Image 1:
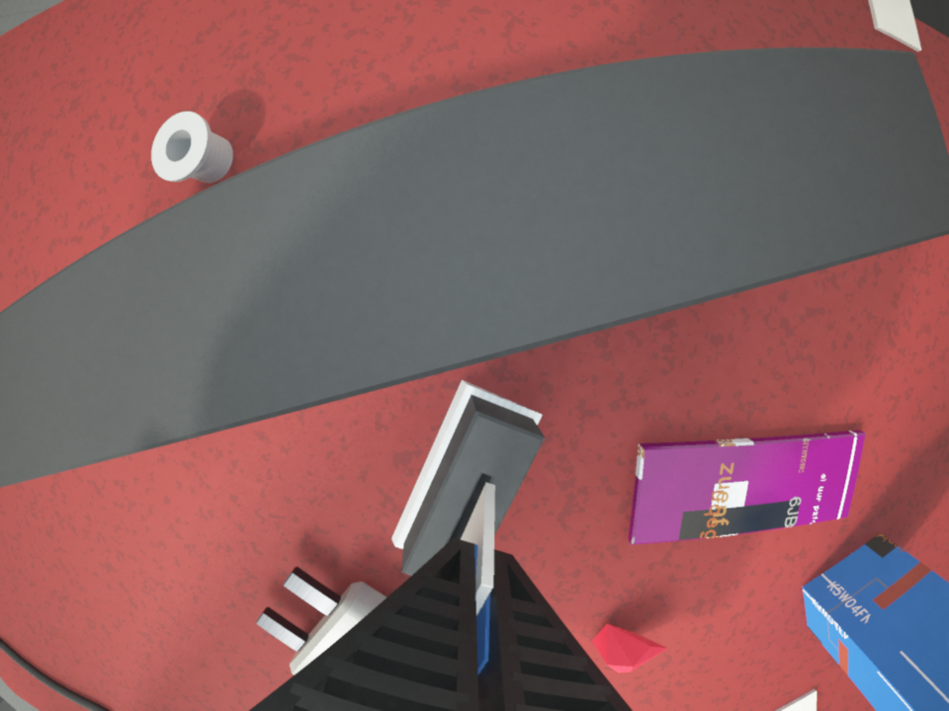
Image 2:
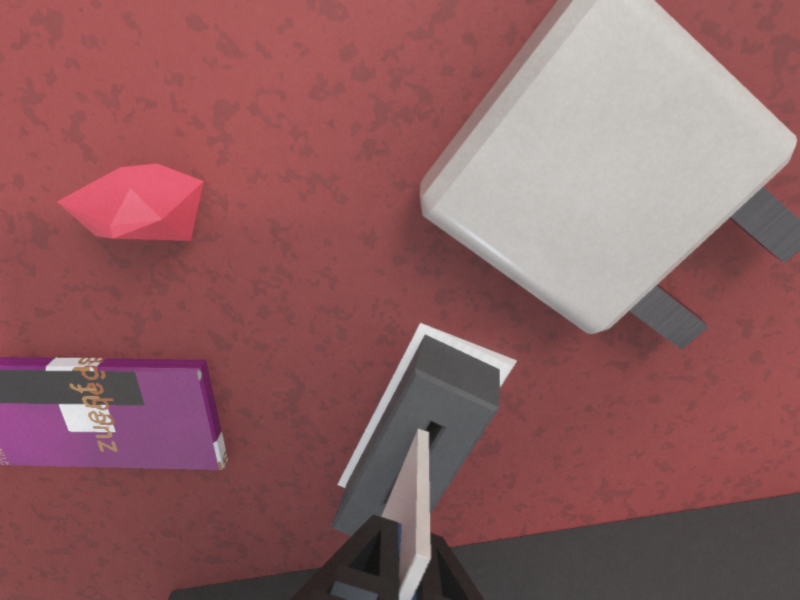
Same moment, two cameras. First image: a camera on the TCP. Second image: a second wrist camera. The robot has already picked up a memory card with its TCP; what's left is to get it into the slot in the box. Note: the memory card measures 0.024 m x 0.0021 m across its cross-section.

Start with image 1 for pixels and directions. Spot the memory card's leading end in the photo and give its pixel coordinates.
[472, 523]
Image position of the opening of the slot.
[466, 518]
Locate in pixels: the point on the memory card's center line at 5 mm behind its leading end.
[471, 536]
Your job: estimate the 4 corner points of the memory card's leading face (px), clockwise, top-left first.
[486, 481], [495, 484], [460, 559], [452, 557]
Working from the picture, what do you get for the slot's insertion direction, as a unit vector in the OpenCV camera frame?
[-0.09, -0.19, 0.98]
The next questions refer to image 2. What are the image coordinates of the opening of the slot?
[410, 468]
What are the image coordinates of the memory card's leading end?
[402, 479]
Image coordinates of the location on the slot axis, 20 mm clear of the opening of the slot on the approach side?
[392, 550]
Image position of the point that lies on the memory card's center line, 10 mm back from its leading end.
[400, 514]
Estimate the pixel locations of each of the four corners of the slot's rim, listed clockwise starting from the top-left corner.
[430, 422], [442, 428], [393, 509], [382, 504]
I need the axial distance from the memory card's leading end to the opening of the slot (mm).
3.0 mm
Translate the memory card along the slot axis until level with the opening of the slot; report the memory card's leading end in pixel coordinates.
[404, 469]
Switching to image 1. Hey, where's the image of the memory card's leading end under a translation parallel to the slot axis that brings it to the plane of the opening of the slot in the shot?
[471, 516]
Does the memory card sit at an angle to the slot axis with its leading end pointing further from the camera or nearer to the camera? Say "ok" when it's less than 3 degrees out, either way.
Nearer
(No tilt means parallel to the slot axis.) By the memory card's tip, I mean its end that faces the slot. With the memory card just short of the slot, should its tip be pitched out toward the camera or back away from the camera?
Back away from the camera
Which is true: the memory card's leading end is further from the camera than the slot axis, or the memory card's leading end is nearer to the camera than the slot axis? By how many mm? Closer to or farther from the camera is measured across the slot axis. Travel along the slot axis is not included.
Nearer, 0.3 mm
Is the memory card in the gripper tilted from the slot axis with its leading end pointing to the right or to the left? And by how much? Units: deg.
Right, 8 degrees
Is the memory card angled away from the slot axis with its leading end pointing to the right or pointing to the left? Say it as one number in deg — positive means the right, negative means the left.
8
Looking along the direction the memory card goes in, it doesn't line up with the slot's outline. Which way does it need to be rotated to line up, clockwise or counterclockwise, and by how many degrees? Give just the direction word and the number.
clockwise 5
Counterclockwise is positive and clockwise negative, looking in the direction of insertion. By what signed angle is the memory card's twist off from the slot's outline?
+5°
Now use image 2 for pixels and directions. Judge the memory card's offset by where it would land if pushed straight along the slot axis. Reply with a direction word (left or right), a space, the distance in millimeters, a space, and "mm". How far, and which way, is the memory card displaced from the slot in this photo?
left 1.1 mm
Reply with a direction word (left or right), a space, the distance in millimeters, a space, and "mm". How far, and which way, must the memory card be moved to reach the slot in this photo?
right 1.1 mm
